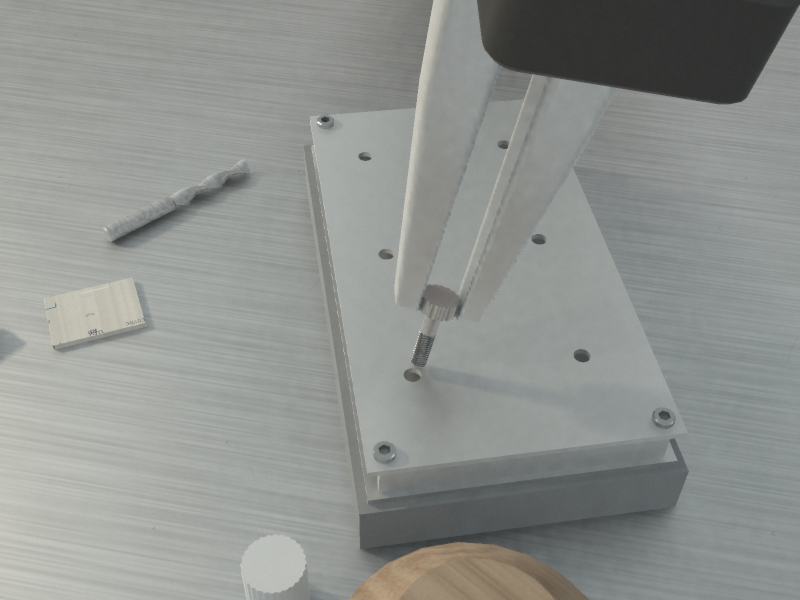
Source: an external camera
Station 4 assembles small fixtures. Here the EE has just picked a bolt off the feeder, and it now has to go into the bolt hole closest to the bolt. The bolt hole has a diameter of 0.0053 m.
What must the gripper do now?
Tilt the bolt's upper end 13° left and 14° closer to the camera, pivoting on its lower end. Shift the bolt 1.4 mm left and 2.8 mm closer to the camera. Then slide it straight in.
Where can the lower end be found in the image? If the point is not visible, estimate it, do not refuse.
[417, 362]
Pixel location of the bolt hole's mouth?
[412, 374]
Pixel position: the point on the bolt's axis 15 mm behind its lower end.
[431, 322]
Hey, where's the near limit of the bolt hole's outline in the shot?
[412, 381]
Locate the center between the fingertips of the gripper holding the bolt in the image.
[436, 308]
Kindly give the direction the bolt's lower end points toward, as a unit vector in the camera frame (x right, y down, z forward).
[-0.26, 0.82, 0.52]
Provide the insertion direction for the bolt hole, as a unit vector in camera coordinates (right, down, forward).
[-0.02, 0.69, 0.72]
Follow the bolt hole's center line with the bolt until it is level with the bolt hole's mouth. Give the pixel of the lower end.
[417, 367]
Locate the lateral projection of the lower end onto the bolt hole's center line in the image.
[412, 369]
